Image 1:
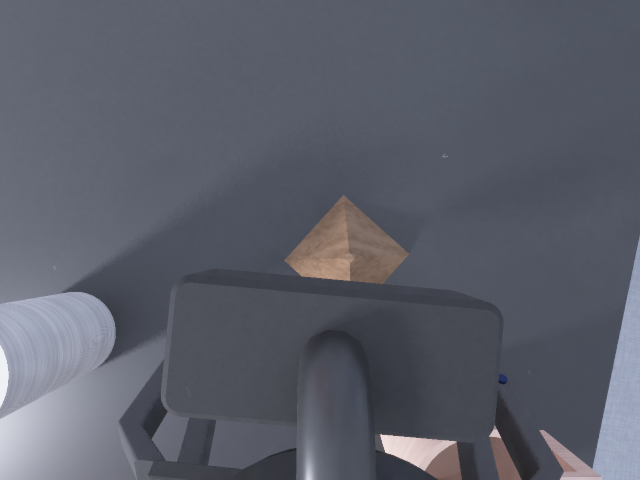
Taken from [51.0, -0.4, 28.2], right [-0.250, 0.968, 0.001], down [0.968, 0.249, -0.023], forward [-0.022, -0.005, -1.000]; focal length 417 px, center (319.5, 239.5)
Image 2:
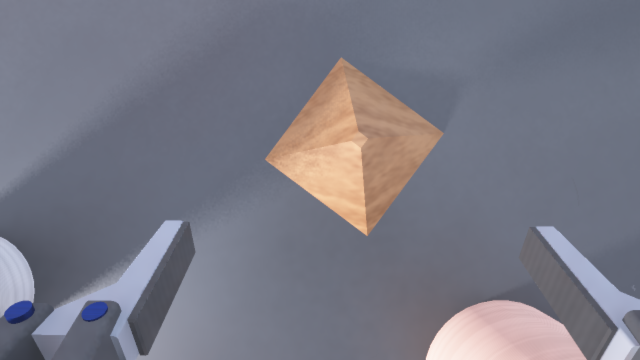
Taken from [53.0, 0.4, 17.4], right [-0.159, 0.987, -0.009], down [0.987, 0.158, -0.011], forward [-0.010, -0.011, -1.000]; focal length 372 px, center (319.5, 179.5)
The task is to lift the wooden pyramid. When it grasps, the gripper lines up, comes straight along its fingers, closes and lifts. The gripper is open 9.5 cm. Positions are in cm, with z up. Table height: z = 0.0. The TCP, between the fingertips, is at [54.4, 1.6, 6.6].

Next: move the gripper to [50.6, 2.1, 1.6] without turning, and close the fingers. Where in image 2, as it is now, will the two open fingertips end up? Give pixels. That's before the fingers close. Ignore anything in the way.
[261, 132] and [485, 135]

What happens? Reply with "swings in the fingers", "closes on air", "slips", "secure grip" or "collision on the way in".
slips

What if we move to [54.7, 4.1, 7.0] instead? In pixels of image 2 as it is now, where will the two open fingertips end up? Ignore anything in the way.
[276, 265] and [621, 270]

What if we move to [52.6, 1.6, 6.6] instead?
[203, 174] and [532, 178]

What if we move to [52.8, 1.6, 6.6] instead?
[202, 182] and [531, 187]

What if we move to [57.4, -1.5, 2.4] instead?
[143, 282] and [379, 286]

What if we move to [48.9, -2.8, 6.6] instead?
[77, 25] and [403, 29]

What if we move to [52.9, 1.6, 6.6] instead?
[201, 183] and [531, 188]
